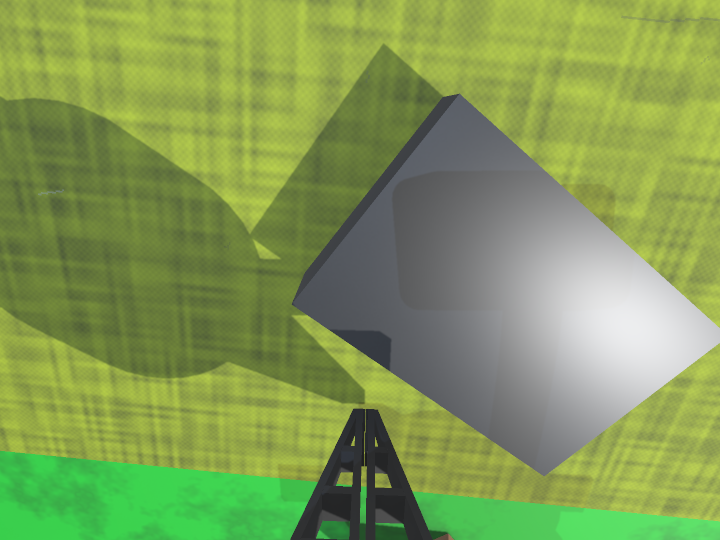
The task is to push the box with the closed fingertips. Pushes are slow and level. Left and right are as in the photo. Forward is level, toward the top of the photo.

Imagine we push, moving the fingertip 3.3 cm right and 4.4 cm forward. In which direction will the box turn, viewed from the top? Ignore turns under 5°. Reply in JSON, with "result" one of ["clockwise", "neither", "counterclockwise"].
{"result": "neither"}

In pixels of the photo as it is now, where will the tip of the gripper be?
(460, 317)

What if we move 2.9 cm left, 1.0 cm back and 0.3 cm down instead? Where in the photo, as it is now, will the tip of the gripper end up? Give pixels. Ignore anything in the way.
(294, 429)

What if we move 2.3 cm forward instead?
(365, 366)

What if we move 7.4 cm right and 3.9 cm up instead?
(610, 512)

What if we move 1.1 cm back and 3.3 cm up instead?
(363, 512)
